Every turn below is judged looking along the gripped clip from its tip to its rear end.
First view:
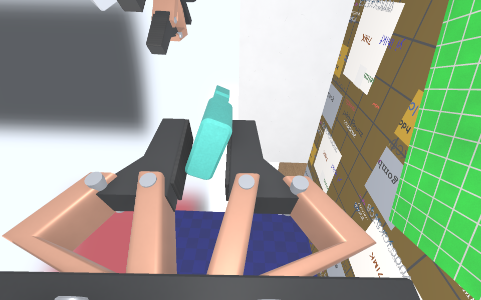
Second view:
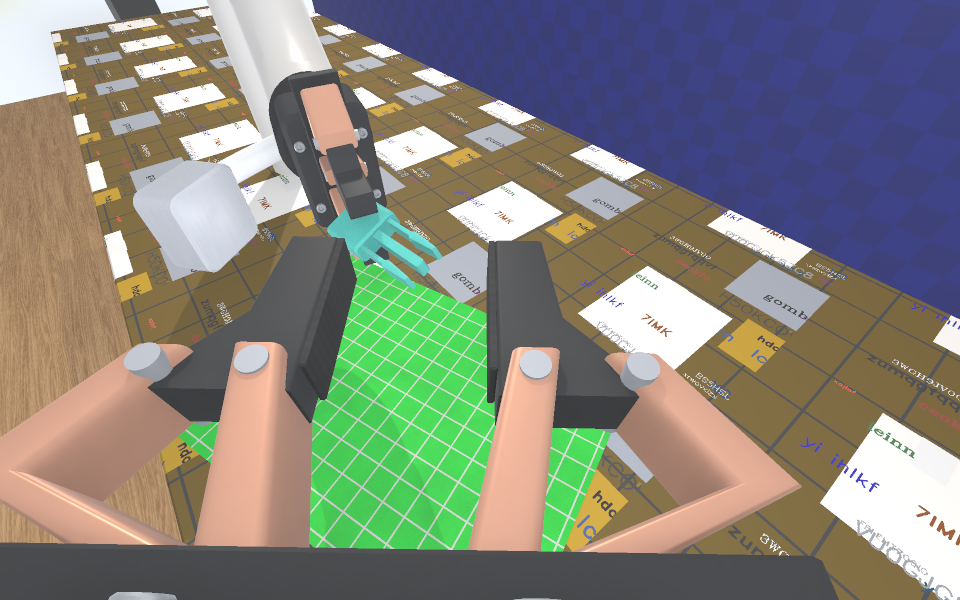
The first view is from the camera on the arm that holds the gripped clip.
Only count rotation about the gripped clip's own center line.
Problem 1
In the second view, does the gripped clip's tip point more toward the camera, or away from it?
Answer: toward
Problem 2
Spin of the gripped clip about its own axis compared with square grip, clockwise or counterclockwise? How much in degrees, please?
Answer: counterclockwise, 21°
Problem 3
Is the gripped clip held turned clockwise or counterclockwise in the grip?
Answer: counterclockwise
